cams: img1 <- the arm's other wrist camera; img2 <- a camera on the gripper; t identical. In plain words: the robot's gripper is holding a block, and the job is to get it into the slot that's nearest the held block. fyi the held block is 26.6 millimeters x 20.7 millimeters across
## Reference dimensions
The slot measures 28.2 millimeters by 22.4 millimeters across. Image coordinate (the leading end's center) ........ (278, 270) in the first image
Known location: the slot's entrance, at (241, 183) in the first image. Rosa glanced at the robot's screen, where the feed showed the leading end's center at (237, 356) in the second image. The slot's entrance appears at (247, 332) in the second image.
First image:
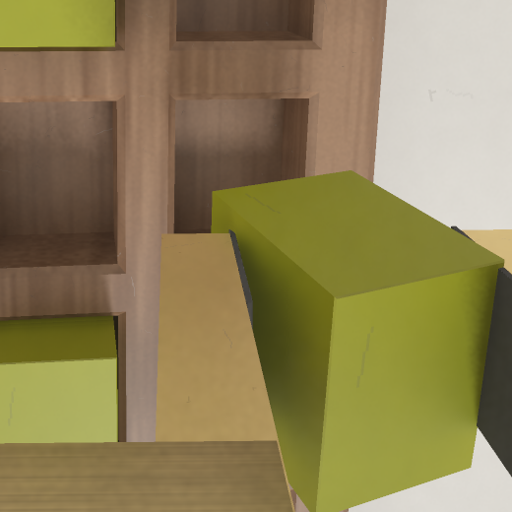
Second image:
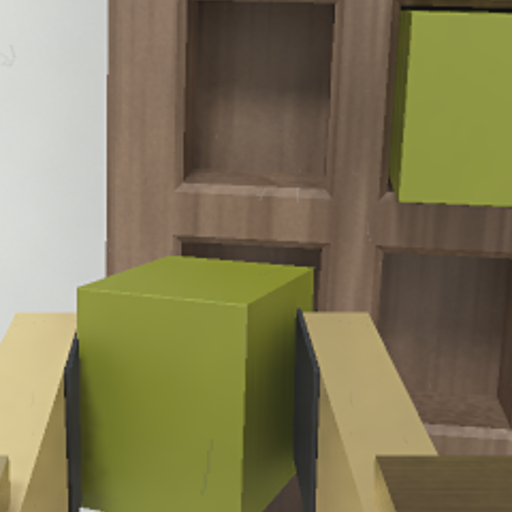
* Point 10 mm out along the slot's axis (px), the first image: (255, 203)
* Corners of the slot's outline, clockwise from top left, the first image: (176, 101), (311, 99), (302, 260), (174, 264)
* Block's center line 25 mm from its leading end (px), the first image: (394, 377)
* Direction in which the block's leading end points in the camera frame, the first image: [-0.36, -0.29, 0.88]
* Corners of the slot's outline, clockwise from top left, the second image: (180, 243), (321, 250), (312, 418), (176, 409)
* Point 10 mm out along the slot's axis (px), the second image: (242, 352)
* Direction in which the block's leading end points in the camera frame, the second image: [0.37, -0.14, 0.92]
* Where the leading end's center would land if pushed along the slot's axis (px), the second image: (249, 305)
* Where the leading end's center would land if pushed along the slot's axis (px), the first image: (239, 209)

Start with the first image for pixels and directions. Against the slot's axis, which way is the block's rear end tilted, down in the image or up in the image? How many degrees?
Down, 5 degrees

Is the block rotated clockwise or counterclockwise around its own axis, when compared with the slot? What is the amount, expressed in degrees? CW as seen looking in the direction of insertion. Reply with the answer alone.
Counterclockwise, 1 degree

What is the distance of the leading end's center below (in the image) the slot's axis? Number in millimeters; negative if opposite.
4

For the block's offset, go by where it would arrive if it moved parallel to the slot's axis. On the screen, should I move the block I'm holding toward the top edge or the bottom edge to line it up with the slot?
top

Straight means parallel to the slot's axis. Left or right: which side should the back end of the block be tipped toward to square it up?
Left

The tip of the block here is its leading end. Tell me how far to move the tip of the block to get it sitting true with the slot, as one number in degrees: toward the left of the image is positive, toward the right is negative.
-15°

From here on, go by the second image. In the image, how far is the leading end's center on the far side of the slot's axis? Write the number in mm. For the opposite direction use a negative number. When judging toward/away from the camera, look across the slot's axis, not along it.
-4

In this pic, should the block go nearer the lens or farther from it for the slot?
Farther
